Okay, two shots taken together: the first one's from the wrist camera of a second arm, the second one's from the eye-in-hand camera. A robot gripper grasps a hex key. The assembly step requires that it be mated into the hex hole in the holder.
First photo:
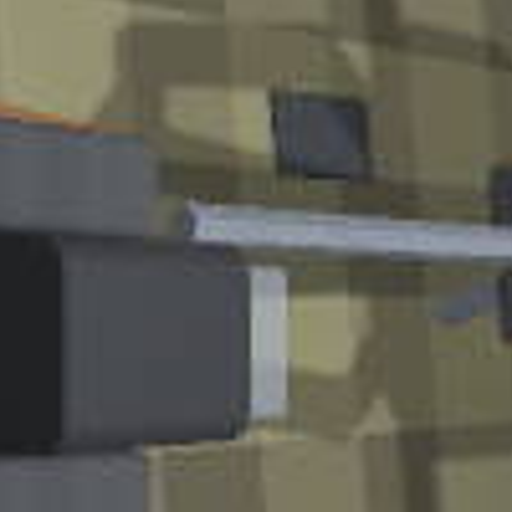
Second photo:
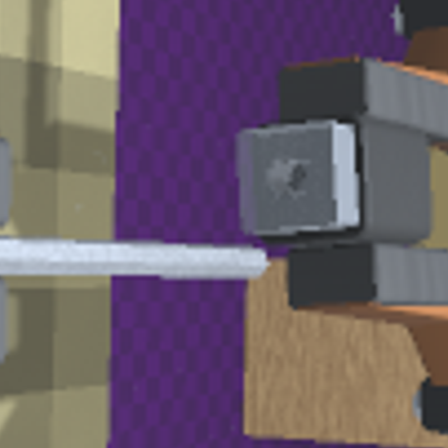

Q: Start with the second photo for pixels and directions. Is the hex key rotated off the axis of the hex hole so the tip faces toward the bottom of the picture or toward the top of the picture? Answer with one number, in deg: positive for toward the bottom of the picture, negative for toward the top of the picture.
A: 0

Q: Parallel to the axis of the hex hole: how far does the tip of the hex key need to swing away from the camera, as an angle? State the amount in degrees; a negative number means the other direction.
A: 0

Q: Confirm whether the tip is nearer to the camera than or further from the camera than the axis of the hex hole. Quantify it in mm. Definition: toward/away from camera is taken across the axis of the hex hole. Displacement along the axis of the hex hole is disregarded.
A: 3 mm further

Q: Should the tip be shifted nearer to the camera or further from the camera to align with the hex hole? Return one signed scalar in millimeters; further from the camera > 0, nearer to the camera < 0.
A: -3

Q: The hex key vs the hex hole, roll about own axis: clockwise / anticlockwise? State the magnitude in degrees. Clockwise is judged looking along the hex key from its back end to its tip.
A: Can't tell exactly from this view: probably between 29 degrees clockwise and 6 degrees anticlockwise. I'd look again from closer, or from another side.
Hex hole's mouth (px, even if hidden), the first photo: (224, 342)
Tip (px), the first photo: (183, 224)
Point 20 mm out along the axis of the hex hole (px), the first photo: (377, 340)
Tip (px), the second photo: (256, 261)
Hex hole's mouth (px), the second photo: (285, 177)
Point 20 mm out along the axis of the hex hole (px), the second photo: (191, 165)
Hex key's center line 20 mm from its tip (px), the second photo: (159, 259)
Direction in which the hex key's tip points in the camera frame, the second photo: [0.38, 0.01, 0.92]
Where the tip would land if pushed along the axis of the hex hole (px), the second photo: (256, 261)
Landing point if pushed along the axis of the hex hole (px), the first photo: (181, 224)
